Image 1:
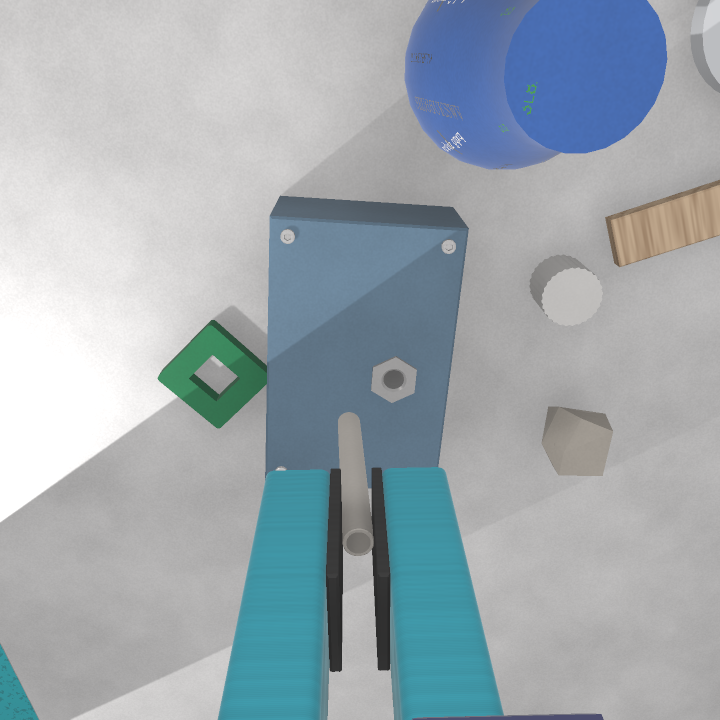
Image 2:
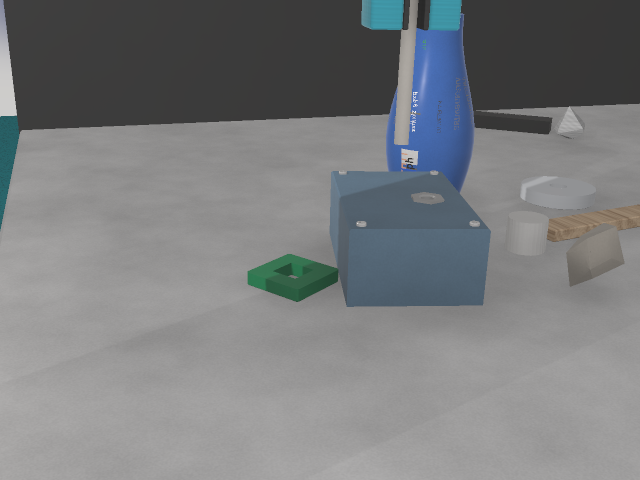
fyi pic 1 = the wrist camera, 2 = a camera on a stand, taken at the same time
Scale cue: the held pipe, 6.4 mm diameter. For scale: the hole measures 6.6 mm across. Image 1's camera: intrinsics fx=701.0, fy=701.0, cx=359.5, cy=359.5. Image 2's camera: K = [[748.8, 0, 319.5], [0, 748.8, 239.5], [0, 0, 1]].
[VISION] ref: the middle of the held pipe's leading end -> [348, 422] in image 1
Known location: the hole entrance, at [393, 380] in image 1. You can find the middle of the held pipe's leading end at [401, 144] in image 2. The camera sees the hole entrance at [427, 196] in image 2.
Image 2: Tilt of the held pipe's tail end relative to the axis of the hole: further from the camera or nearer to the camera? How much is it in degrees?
further, 5 degrees

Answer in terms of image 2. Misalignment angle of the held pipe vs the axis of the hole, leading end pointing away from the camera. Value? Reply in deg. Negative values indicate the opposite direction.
-5

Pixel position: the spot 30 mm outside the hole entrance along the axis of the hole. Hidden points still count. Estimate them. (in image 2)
[432, 132]

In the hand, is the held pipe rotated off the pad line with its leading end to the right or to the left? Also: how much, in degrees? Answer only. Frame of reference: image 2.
left, 2 degrees

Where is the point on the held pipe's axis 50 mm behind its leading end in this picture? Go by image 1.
[356, 512]

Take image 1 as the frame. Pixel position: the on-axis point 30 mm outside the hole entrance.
[400, 425]

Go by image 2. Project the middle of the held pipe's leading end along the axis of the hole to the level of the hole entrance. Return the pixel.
[397, 198]

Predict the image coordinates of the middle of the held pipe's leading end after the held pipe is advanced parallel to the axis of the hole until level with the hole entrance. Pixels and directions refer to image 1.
[348, 385]

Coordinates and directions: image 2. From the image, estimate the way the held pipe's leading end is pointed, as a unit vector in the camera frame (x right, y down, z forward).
[-0.04, 0.97, 0.26]

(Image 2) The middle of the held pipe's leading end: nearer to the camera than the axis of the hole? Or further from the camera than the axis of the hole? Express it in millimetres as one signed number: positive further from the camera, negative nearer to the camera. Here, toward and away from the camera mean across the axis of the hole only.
-5

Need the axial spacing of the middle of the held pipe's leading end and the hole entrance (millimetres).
25 mm

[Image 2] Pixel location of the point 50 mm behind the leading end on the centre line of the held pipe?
[409, 27]

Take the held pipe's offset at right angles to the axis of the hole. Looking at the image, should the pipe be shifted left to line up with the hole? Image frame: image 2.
No

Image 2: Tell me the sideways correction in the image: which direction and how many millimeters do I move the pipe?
Right, 13 mm
